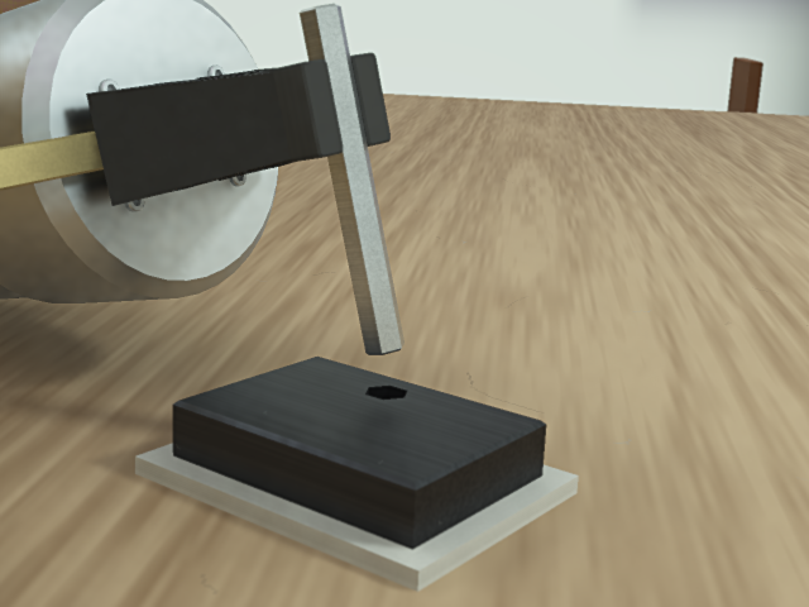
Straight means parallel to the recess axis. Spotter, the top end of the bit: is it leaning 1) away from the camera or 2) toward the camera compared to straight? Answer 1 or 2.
1
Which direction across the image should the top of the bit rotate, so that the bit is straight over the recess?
Right
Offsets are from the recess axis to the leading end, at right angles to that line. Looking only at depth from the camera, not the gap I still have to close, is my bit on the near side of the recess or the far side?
It's on the far side.
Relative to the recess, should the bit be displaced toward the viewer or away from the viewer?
Toward the viewer
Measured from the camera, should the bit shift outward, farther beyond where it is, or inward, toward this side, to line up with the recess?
Inward
